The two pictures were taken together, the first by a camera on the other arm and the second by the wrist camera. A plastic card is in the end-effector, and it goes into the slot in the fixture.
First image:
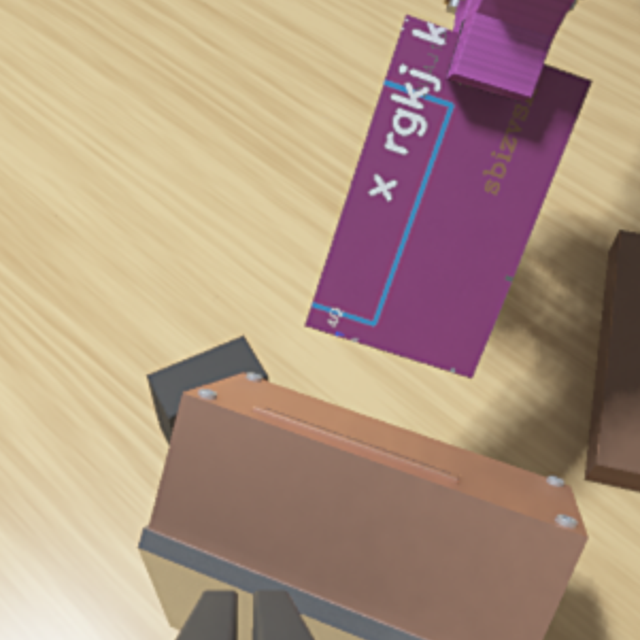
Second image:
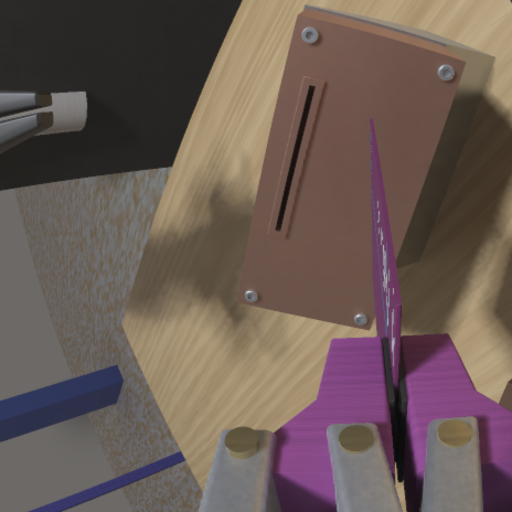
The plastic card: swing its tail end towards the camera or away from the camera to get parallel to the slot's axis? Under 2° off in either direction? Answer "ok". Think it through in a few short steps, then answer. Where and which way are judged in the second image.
If it were straight, the plastic card would be seen about 25° from end-on
It's seen about 26° from end-on
Its tail end leans 26 - 25 = 1° away from the camera, so its tip points towards the camera
Answer: ok
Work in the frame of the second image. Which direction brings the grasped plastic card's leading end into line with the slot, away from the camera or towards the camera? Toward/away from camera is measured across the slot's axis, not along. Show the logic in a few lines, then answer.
The second image: tip at (372, 203), slot at (293, 162)
The first image: tip at (388, 353), slot at (355, 439)
Let g be the gap along the axis, d the offset away from the second image's camera, and s the offset to the right in the second image
s ≈ 26.4 mm
In the second image it looks 5.9 mm out along the axis: 0.35 g + 0.91 d - 0.2 s = 5.9
In the first image it looks 28.0 mm out along the axis: 0.97 g + 0.02 d + 0.22 s = 28.0
Solving: g = 22.8 mm, d = 3.5 mm
Answer: towards
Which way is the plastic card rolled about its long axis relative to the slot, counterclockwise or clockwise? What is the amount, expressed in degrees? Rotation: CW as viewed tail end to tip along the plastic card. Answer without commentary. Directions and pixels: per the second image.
17° counterclockwise
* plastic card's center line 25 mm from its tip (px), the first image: (418, 271)
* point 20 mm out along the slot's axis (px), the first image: (378, 371)
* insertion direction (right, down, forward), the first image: [-0.27, 0.91, 0.31]
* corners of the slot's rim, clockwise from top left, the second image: (309, 86), (315, 87), (280, 231), (275, 229)
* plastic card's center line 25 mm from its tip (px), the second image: (377, 245)
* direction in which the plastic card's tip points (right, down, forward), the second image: [-0.01, -0.54, 0.84]
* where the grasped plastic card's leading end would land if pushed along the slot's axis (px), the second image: (369, 176)
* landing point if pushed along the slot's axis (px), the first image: (365, 423)
